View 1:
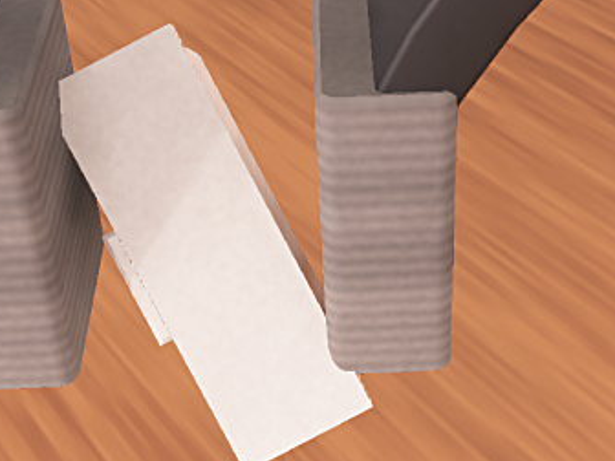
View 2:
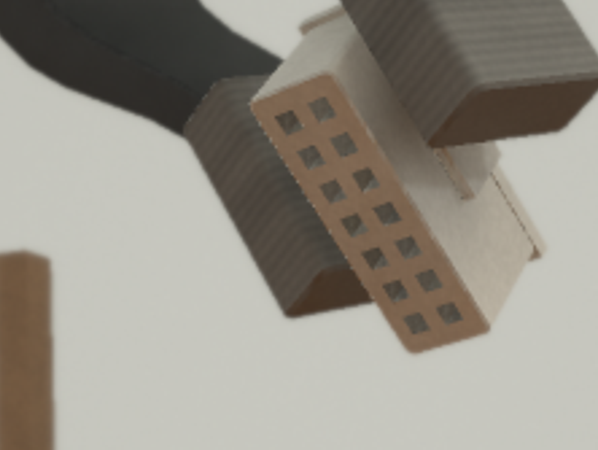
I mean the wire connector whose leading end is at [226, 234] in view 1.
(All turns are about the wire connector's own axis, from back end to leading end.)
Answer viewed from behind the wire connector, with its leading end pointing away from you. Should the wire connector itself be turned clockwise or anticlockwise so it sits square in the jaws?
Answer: clockwise
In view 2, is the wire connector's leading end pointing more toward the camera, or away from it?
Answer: toward
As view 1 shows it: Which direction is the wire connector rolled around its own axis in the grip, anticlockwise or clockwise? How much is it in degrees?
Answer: anticlockwise, 25°
